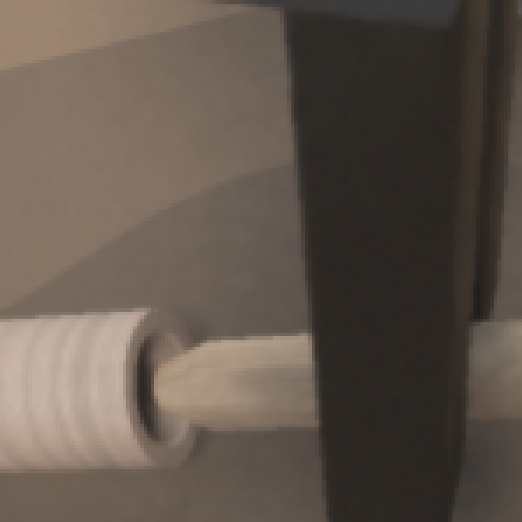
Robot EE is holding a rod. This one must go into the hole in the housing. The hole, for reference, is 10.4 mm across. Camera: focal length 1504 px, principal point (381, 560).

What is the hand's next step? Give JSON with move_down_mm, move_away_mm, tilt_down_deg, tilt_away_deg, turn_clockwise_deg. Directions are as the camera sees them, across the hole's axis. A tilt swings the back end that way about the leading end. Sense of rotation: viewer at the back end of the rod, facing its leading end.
{"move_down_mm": 0.0, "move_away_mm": 0.0, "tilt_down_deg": 0, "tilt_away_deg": 0, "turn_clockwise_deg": 0}
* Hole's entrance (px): (164, 388)
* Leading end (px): (166, 388)
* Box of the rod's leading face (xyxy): [154, 364, 178, 413]
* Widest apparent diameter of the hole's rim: 108 px
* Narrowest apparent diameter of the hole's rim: 52 px
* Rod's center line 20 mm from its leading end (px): (359, 378)
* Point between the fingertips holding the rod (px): (417, 407)
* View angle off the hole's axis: 61°
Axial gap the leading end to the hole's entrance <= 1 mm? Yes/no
Yes
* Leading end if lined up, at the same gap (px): (166, 388)
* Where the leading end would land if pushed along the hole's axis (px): (165, 388)
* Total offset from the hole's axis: 0.0 mm
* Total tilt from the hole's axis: 0°
